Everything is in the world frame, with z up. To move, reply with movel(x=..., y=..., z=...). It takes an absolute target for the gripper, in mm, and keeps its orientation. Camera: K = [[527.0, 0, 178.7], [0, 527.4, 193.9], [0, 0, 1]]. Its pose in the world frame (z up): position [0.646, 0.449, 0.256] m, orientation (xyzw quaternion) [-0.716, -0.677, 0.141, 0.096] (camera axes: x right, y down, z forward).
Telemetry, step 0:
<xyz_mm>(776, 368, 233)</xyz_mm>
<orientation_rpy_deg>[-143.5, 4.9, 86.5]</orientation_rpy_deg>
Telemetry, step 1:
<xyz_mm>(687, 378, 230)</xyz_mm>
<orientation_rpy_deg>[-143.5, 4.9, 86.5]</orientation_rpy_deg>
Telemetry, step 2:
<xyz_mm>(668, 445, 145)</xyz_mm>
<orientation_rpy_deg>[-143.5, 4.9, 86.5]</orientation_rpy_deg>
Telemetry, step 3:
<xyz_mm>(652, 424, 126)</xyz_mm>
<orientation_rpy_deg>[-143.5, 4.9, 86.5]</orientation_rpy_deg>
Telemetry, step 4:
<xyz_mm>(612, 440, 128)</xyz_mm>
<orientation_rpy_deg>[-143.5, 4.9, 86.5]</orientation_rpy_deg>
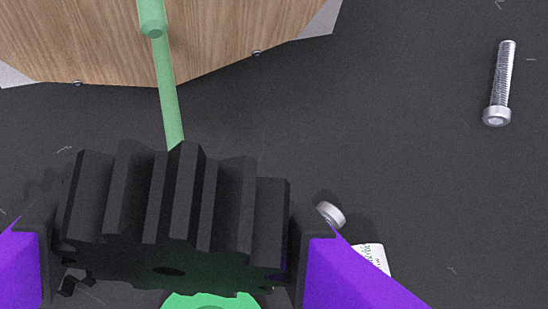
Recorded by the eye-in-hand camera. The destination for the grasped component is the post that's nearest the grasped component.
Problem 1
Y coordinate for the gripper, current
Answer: 440
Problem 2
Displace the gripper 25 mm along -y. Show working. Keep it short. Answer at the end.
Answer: Now at (612, 440, 128)
Move by (0, -25, 0)
x: 612 + 0 = 612
y: 440 - 25 = 415
z: 128 + 0 = 128
=> movel(x=612, y=415, z=128)
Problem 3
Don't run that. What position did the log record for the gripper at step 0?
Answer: (776, 368, 233)
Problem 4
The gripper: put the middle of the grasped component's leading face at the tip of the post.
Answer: movel(x=568, y=436, z=130)
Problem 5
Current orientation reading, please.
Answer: [-143.5, 4.9, 86.5]
